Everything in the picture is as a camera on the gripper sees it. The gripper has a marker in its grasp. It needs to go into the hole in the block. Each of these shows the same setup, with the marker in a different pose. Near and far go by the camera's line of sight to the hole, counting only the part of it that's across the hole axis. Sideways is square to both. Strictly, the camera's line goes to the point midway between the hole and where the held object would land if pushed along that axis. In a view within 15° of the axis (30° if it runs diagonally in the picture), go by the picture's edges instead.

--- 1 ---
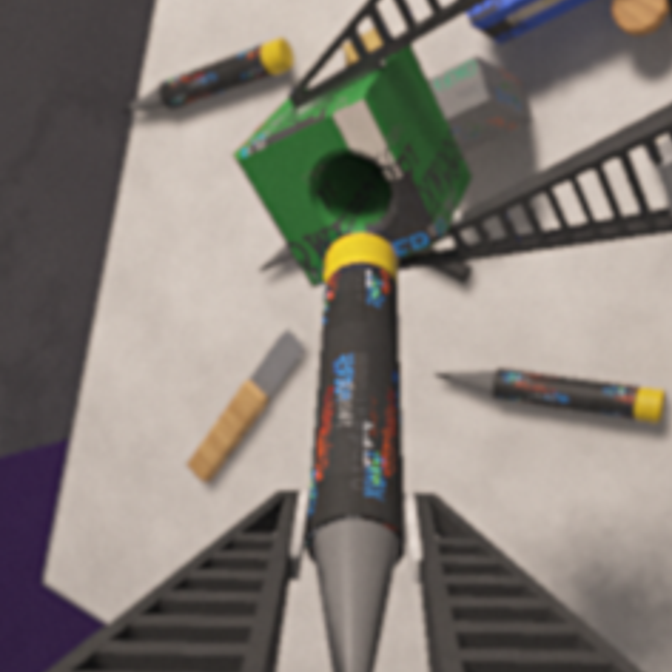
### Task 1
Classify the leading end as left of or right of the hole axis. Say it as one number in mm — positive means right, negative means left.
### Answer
12

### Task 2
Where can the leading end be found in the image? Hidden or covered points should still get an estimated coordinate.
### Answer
(361, 263)

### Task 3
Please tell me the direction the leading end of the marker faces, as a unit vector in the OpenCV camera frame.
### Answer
[0.01, -0.71, 0.70]

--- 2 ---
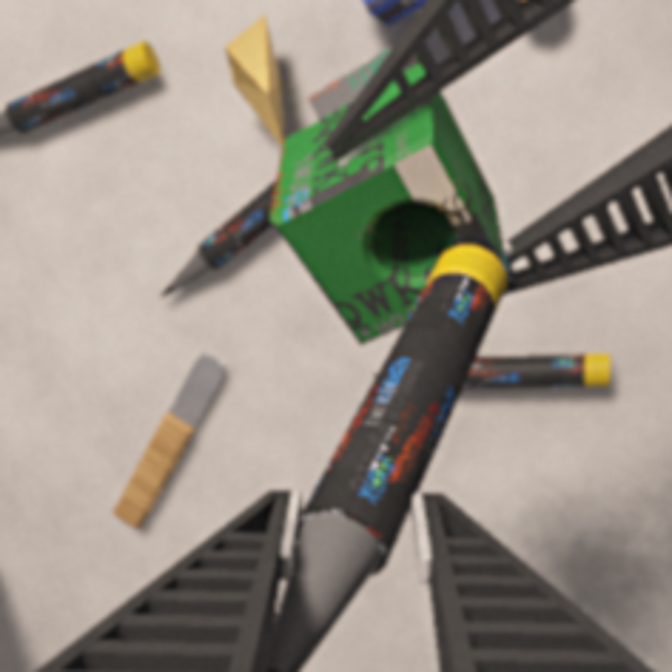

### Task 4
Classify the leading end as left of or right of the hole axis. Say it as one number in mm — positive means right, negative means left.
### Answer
14

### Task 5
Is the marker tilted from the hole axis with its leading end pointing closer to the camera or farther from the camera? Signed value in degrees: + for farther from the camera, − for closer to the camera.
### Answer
3.4

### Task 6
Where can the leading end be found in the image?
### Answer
(472, 276)

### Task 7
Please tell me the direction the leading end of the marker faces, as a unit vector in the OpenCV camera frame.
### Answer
[0.34, -0.66, 0.67]

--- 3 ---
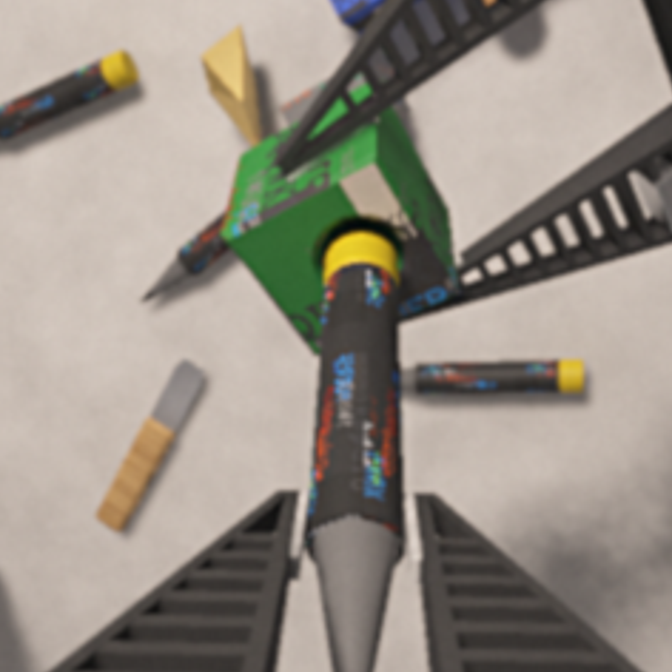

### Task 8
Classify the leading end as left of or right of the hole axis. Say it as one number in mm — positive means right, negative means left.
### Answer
0

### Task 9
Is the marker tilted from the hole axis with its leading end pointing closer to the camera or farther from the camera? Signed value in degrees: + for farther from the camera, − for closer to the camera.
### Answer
0.0

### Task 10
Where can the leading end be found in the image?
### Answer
(361, 263)

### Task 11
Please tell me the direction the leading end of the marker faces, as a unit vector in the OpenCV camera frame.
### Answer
[0.01, -0.71, 0.70]

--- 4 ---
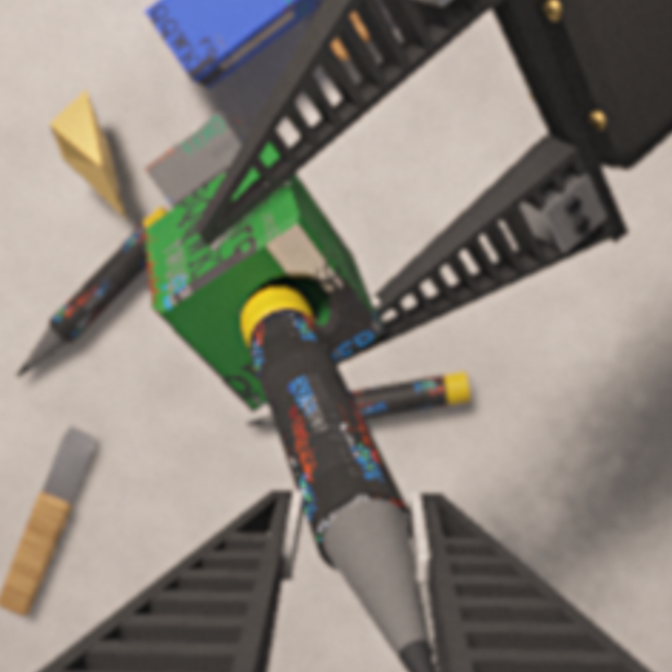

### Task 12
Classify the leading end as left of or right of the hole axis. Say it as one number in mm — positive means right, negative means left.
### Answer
-5

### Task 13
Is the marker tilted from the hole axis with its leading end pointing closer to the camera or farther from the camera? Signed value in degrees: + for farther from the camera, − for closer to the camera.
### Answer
8.6

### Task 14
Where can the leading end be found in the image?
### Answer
(275, 319)

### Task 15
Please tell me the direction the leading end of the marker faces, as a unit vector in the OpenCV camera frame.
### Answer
[-0.25, -0.54, 0.80]

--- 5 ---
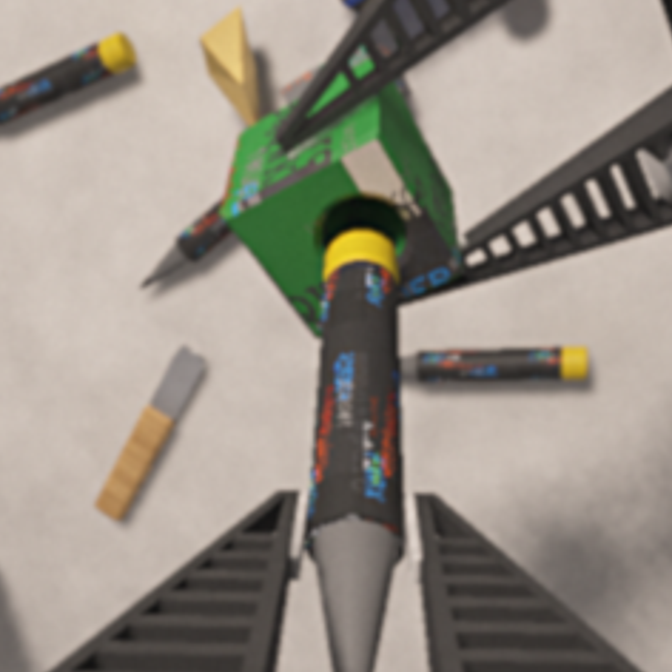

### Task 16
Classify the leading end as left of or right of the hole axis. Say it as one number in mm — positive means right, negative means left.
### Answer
0

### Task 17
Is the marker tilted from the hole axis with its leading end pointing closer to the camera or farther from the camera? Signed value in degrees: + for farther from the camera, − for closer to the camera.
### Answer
0.0

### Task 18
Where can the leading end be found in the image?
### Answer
(361, 260)

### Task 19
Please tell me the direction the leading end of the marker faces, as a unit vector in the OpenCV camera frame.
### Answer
[0.01, -0.72, 0.70]

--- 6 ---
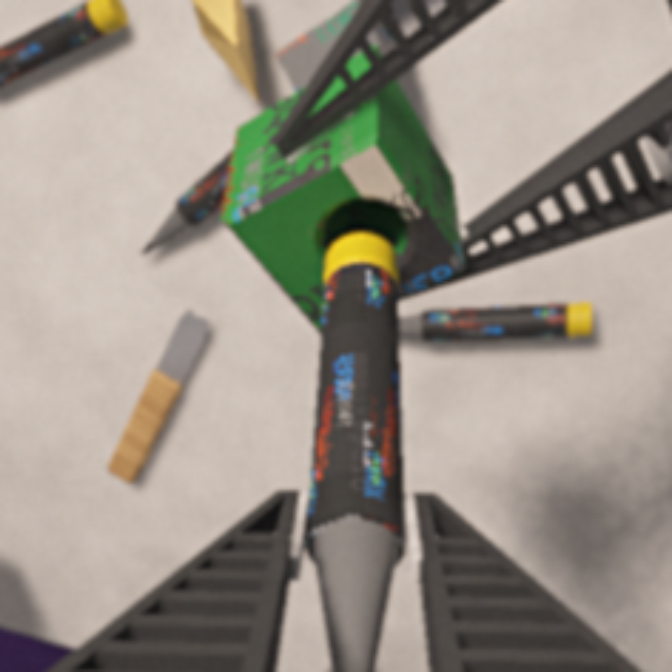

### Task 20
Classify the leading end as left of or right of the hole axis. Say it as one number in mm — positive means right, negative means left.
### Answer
-1

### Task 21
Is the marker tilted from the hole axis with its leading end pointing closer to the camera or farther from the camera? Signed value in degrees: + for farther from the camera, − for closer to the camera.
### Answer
5.2

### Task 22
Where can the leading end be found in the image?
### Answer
(361, 263)

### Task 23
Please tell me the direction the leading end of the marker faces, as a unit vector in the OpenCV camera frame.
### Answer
[0.01, -0.71, 0.70]

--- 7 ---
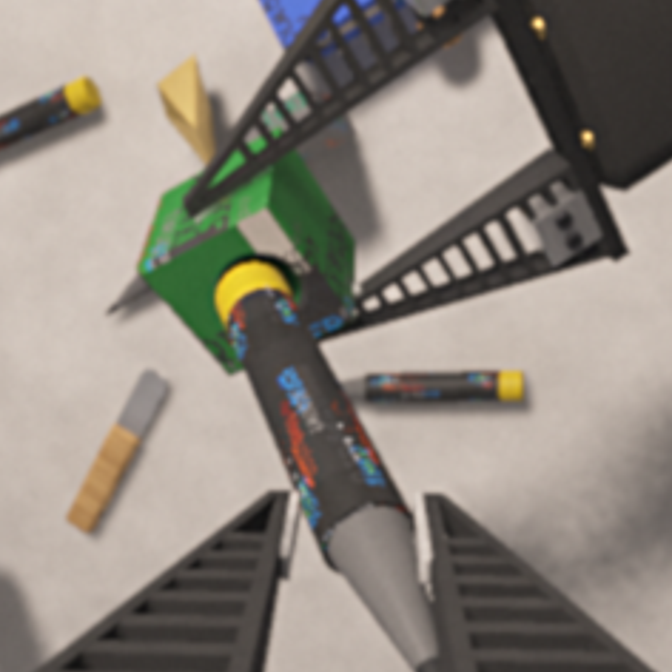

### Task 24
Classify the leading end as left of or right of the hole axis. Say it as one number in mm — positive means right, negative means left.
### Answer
-3

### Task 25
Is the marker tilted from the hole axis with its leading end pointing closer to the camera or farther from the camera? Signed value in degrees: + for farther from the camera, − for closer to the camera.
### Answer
9.2

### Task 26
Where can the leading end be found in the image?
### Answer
(250, 294)

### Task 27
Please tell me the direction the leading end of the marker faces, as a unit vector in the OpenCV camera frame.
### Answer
[-0.32, -0.61, 0.72]

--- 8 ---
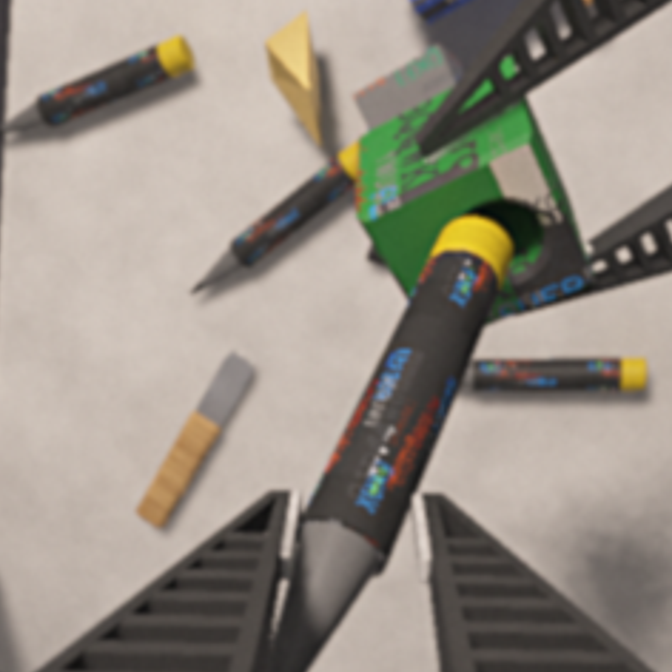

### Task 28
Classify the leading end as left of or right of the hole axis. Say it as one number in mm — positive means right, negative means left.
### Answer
-6

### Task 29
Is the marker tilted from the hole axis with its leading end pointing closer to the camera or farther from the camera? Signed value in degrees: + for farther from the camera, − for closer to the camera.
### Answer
-1.1

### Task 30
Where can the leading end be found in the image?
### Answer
(477, 247)

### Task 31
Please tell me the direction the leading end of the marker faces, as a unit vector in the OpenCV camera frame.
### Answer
[0.35, -0.73, 0.58]
